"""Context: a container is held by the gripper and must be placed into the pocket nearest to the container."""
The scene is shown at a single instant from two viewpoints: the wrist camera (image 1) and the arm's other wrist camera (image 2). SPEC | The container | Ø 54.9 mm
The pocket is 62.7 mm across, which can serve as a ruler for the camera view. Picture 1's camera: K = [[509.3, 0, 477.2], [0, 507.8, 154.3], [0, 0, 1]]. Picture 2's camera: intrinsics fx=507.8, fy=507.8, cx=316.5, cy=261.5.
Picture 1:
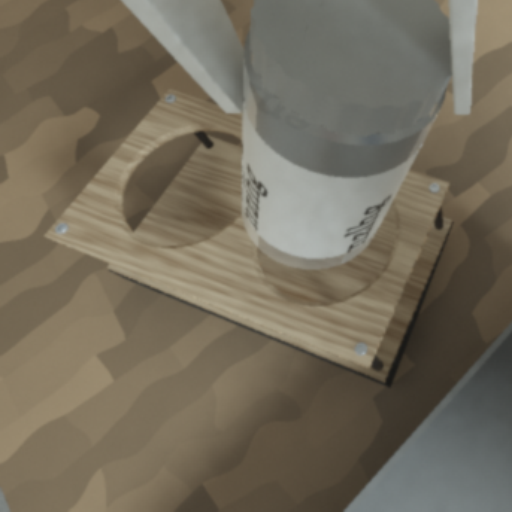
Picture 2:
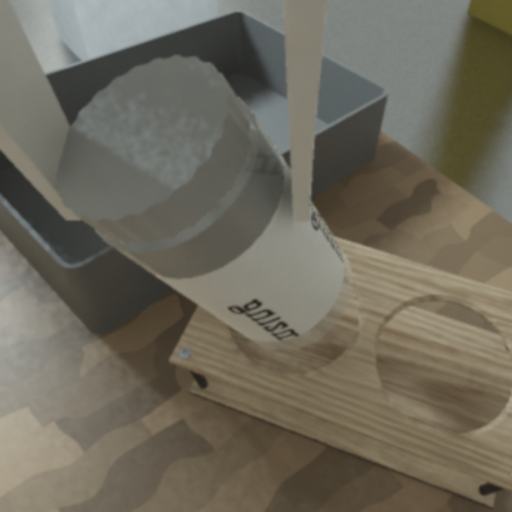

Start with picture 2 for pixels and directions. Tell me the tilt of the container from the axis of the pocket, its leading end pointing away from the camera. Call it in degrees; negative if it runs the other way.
2
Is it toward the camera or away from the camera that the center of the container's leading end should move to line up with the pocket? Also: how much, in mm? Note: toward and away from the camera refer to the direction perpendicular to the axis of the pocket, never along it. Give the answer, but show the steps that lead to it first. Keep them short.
Picture 2: leading end at (292,289), pocket at (293,308)
Picture 1: leading end at (314,208), pocket at (326,232)
Let g be the gap along the axis, d the offset away from picture 2's camera, and s the offset to the right in picture 2
s ≈ 0.0 mm
In picture 2 it looks 8.2 mm out along the axis: 0.42 g + 0.91 d = 8.2
In picture 1 it looks 11.4 mm out along the axis: 0.44 g - 0.75 d + 0.49 s = 11.4
Solving: g = 23.1 mm, d = -1.6 mm
Answer: Away, 1.6 mm
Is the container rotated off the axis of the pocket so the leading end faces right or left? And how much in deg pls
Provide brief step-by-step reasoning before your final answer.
Leading end at (292,289)
50 mm back along its center line: (239,235)
If it were straight, that would be at (289,224)
The difference has a component of 50.5 px left
At about 2.88 px/mm, that's 50.5 / 2.88 = 17.5 mm
Its back end leans asin(17.5 / 50) = 20° that way, so its leading end points right
Answer: Right, 20°
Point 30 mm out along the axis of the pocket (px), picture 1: (309,204)
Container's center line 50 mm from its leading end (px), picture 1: (331,143)
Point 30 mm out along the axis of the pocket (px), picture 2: (291,278)
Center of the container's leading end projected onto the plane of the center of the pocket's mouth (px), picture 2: (293,312)
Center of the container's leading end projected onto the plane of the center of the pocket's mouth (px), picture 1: (327,228)
